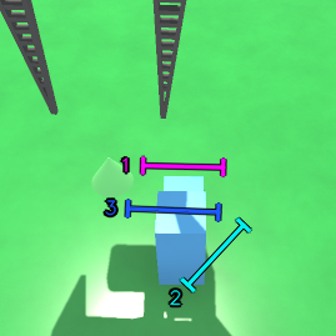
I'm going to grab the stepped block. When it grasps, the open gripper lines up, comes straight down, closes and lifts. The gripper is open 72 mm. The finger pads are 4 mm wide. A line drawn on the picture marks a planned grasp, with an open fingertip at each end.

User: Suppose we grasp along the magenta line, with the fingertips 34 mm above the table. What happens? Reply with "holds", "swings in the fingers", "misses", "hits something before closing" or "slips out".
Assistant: misses
